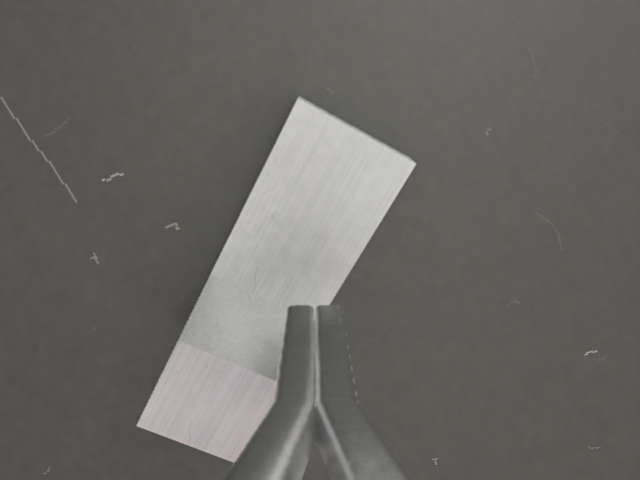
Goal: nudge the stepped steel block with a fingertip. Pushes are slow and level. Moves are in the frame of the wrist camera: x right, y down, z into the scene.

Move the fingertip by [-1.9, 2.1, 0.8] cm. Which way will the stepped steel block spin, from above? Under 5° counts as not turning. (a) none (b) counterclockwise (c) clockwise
c

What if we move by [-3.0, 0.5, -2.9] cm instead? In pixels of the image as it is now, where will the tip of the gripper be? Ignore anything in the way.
[172, 378]

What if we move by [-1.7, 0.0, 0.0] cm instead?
[254, 328]

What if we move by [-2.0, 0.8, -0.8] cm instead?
[237, 364]

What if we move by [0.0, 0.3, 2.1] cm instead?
[315, 326]
